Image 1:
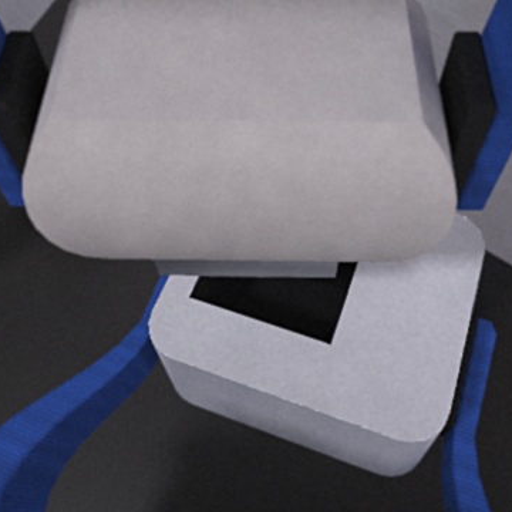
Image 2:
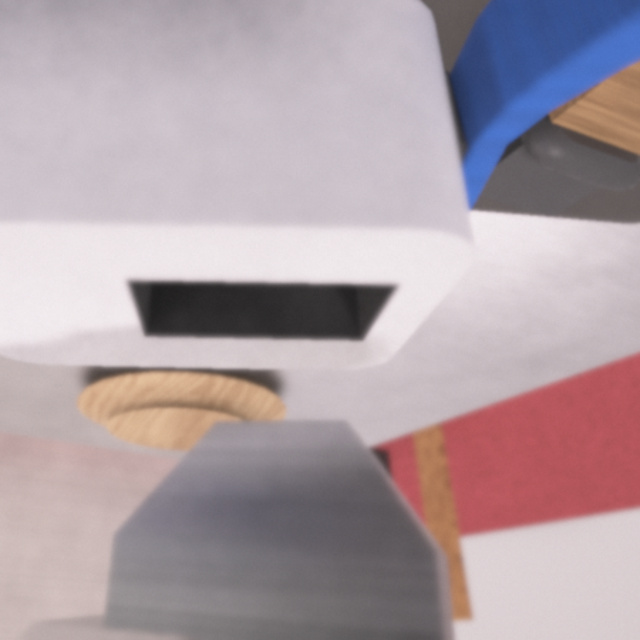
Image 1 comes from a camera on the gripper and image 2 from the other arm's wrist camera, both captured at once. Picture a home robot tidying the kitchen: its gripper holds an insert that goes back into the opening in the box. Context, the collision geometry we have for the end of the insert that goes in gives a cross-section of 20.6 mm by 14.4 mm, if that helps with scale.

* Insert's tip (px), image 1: [250, 254]
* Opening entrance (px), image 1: [276, 274]
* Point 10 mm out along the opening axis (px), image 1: [274, 240]
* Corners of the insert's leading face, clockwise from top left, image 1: [216, 231], [286, 232], [286, 277], [213, 276]
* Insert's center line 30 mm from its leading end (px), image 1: [241, 104]
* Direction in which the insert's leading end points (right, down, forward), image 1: [0.02, 0.54, 0.84]
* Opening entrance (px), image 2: [257, 313]
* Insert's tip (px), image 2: [289, 429]
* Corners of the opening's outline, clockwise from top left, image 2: [129, 280], [396, 284], [360, 340], [147, 336]
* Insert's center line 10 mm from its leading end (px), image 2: [289, 577]
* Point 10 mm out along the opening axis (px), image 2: [258, 431]
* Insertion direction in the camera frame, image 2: [0.02, -0.89, 0.46]
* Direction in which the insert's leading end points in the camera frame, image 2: [0.06, -0.88, 0.46]
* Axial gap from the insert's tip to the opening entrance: 10 mm
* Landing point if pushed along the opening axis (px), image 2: [285, 302]
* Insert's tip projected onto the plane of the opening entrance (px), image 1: [254, 288]

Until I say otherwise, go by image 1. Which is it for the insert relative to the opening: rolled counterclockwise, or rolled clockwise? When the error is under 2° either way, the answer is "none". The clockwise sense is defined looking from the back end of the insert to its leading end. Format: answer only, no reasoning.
Counterclockwise

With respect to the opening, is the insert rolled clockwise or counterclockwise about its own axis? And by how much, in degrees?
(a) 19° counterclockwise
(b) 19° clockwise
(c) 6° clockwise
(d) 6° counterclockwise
a

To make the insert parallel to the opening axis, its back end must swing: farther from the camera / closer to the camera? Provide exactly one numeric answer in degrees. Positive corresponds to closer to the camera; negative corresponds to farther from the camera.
-1

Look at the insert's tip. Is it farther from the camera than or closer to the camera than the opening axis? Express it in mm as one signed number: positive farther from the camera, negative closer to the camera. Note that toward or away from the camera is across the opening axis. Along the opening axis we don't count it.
-2

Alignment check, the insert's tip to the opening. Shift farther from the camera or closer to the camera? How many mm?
Farther, 2 mm

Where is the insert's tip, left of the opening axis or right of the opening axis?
Left

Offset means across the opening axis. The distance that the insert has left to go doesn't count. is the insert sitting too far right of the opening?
no

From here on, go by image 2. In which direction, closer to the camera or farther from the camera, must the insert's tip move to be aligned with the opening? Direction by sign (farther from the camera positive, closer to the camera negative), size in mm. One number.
3
